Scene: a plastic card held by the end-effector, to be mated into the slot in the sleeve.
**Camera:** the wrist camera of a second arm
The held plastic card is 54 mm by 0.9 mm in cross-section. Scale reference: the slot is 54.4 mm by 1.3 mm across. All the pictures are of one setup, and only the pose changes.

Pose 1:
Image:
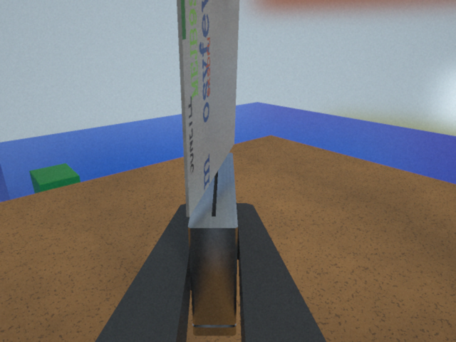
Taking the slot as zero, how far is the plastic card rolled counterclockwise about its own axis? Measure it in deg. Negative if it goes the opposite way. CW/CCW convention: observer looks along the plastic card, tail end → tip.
-15
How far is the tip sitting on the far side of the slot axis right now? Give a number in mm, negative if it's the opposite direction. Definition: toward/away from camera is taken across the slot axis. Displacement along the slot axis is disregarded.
-5
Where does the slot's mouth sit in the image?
(215, 180)

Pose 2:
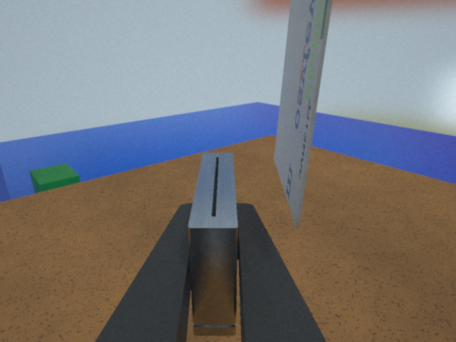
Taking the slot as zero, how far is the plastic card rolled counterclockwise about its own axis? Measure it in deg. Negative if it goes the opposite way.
-2
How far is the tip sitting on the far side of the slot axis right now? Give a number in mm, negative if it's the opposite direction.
-7
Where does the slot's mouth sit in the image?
(215, 180)

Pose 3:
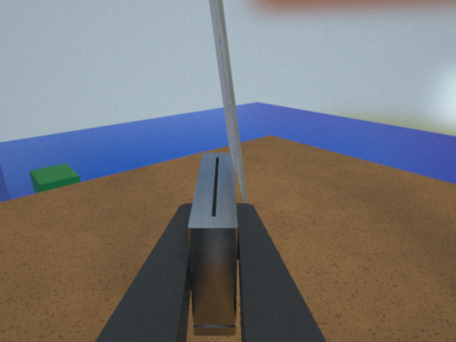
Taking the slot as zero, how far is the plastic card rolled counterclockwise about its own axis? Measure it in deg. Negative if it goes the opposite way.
4
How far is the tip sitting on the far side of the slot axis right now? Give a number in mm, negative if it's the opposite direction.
-4
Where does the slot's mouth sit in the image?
(215, 180)

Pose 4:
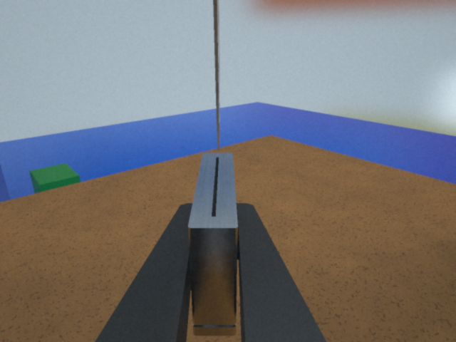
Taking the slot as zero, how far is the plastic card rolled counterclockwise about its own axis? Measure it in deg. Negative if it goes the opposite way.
1
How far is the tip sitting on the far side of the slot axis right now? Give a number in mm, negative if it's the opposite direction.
25
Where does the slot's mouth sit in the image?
(215, 180)

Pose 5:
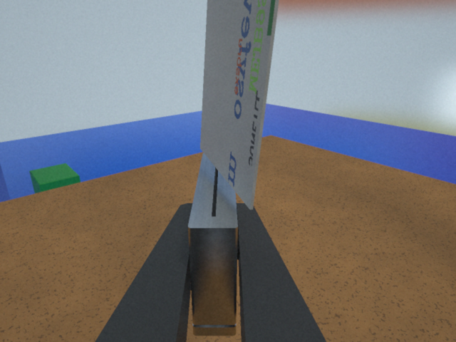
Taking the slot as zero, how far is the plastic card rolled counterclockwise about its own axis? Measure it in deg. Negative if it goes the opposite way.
19
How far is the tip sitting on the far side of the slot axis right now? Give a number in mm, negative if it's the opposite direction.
-3
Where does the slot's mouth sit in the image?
(215, 180)

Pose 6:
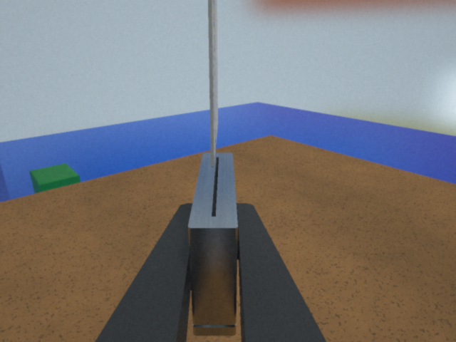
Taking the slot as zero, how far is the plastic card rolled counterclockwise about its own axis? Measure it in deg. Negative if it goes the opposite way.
0
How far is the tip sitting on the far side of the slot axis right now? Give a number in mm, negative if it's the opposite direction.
0
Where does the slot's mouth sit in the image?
(215, 180)

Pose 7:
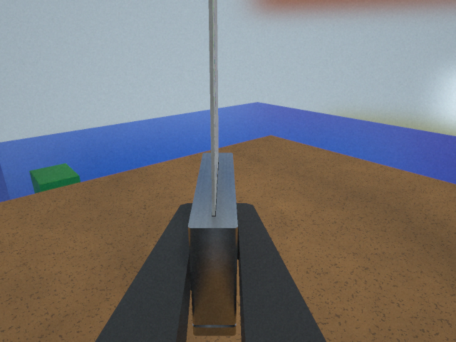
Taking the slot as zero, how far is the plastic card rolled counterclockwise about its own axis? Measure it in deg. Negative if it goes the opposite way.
0
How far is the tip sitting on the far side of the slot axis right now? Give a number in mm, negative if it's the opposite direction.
0
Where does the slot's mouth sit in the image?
(215, 180)
